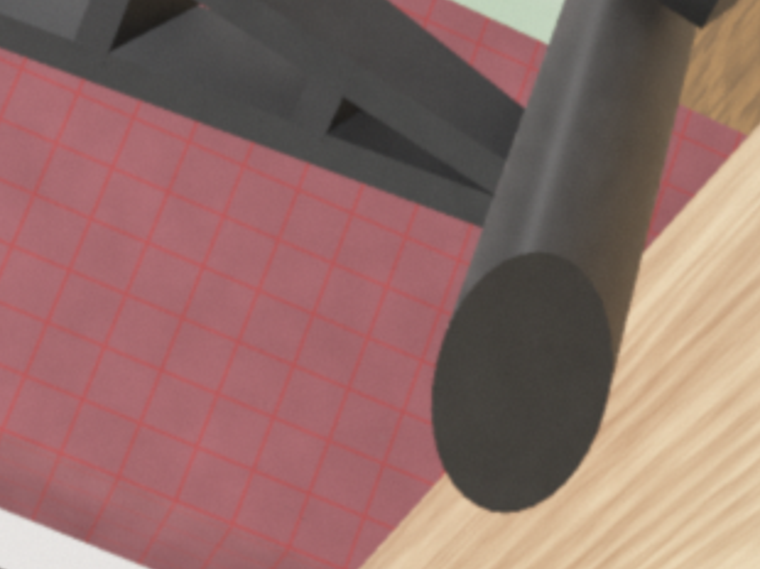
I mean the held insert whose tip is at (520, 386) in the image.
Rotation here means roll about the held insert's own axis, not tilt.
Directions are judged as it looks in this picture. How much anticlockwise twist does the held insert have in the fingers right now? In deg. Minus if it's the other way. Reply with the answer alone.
13

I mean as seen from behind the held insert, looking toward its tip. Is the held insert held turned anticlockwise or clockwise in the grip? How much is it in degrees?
Clockwise, 13°

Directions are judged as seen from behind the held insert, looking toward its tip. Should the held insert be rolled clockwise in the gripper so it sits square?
No

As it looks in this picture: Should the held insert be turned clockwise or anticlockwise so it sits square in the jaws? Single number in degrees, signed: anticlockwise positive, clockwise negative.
-13

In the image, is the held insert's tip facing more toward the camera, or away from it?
Toward
